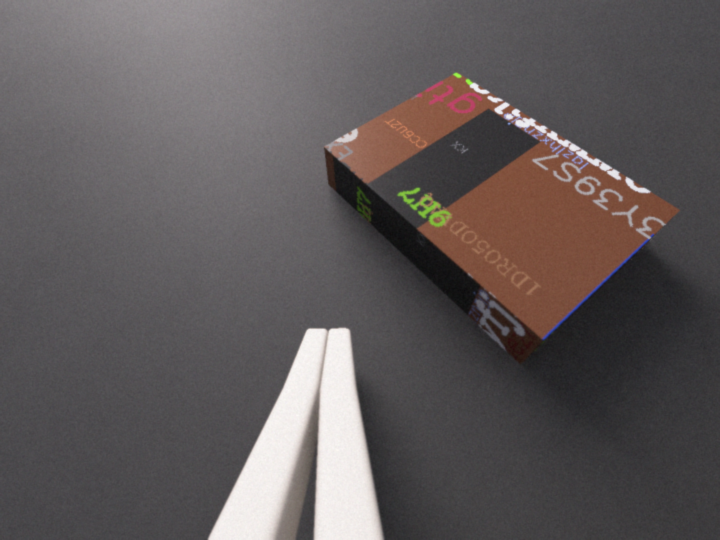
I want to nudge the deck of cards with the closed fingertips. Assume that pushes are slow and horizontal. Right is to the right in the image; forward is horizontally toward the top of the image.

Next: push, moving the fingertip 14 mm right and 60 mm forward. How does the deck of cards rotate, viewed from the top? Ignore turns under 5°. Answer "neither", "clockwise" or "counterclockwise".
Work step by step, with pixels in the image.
The push goes from (329, 348) to (375, 182).
In the image, it goes mostly up.
The center of mass is at (483, 195). Projected to the push's height, it's at (481, 202).
The push's line passes left of the center of mass.
Pushing up, left of the center of mass, turns it clockwise.
Answer: clockwise
